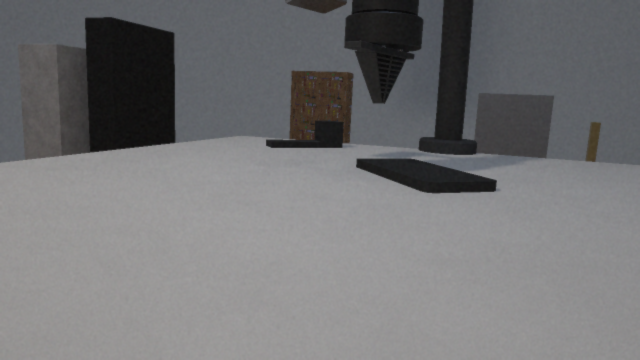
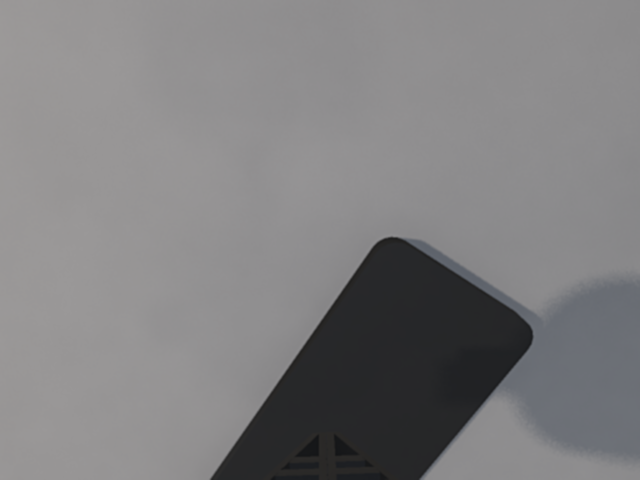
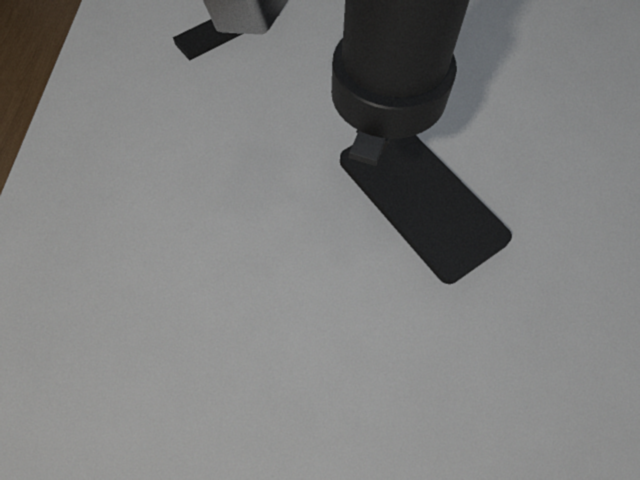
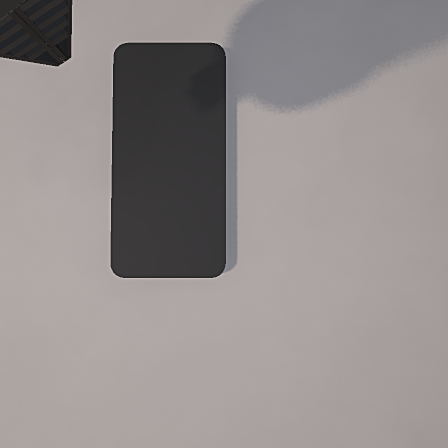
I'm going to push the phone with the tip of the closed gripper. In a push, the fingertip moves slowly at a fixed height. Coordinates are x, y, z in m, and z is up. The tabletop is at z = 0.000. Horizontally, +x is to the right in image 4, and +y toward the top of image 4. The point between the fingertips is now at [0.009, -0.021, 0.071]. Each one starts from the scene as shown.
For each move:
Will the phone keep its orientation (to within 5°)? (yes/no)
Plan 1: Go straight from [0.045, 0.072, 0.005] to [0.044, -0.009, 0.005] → yes
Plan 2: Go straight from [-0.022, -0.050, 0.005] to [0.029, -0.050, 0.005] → yes
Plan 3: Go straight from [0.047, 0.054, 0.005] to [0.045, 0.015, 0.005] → yes
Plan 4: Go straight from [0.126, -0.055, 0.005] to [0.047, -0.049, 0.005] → yes
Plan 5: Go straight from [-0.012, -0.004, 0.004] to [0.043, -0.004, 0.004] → no
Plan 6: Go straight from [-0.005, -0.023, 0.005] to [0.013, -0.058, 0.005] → no
